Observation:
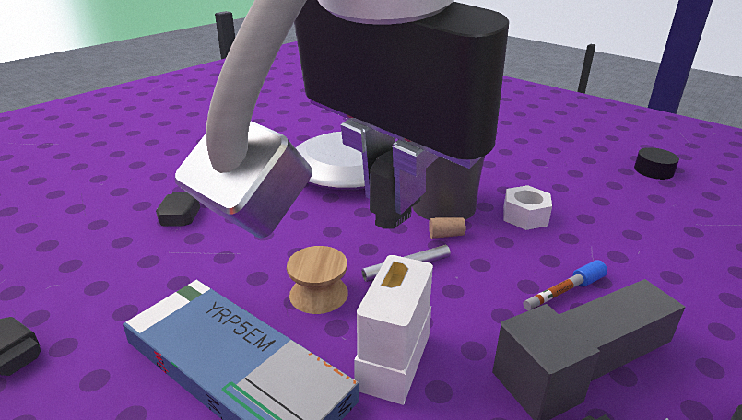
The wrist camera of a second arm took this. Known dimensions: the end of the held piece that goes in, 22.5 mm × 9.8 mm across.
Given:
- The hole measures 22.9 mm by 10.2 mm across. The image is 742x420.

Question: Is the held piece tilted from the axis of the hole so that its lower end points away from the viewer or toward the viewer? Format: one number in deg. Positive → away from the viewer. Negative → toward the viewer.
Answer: 0
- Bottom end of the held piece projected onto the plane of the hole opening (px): (393, 270)
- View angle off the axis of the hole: 51°
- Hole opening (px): (395, 275)
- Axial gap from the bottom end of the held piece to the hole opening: 35 mm
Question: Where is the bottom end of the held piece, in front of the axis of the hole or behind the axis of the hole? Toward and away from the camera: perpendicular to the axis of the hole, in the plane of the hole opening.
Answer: Behind
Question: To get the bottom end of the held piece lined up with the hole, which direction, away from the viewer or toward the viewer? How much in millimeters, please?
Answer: 4 mm toward
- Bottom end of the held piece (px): (395, 219)
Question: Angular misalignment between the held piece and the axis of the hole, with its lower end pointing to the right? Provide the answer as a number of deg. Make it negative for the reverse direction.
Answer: 0
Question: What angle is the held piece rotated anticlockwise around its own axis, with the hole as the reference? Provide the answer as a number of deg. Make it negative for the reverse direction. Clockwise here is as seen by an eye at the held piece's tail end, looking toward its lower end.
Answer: -20
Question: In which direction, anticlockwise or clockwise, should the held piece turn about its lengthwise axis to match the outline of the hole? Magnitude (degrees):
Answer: 20° anticlockwise
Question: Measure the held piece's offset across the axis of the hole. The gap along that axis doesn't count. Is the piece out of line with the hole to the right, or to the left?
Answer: left
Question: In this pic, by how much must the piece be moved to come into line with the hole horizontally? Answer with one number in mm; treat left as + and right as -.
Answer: -1 mm
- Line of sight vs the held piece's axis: 57°
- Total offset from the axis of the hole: 4 mm
